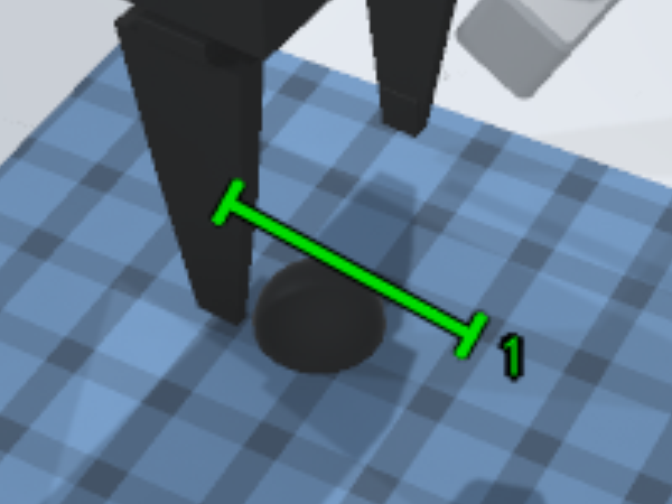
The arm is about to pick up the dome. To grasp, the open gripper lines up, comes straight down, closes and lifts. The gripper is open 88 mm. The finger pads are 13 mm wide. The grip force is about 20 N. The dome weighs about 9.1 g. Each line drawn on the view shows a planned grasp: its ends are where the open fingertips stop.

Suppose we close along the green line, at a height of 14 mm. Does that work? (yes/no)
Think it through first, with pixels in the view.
Open fingertips: [227, 202] and [471, 335]
Way in: clear.
The fingers overlap it by 4 mm from their tips.
They meet a corner or a slope.
That's too steep for friction to hold.
Answer: no
